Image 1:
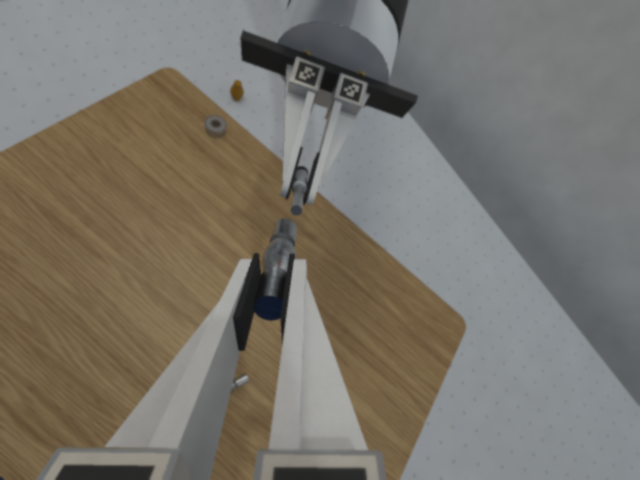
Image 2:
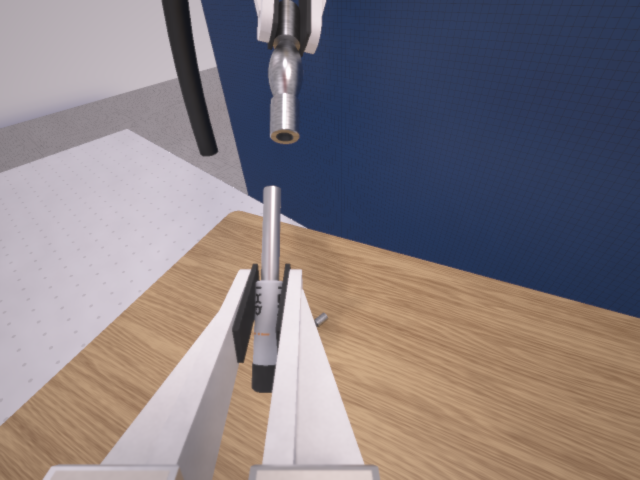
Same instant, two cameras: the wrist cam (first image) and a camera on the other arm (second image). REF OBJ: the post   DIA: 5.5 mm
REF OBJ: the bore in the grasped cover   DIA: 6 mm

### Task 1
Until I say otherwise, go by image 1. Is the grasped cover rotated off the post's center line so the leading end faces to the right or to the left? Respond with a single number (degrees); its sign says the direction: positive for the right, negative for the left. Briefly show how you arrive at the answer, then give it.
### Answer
Leading end at (285, 228)
30 mm back along its center line: (277, 268)
If it were straight, that would be at (277, 268)
The difference has a component of 0.0 px to the left
At about 2.92 px/mm, that's 0.0 / 2.92 = 0.0 mm
Its back end leans asin(0.0 / 30) = 0° that way
=> 0
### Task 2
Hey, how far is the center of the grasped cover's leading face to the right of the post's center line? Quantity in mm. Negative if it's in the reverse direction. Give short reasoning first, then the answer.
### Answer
Leading end at (285, 228), post at (296, 210)
Gap along the axis ≈ 18.9 mm
Pushed straight on, it lands at (288, 210)
Its miss has a component of 7.6 px to the left
Scale that way ≈ 2.09 px/mm
Offset = 7.6 / 2.09 = 3.6 mm
=> -3.6
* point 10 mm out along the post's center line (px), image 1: (295, 219)
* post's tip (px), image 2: (272, 189)
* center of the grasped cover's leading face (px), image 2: (284, 137)
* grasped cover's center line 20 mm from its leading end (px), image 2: (285, 84)
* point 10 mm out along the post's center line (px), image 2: (273, 160)
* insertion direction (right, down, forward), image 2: [0.00, 0.98, -0.19]
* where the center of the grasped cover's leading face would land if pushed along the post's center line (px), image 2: (283, 190)
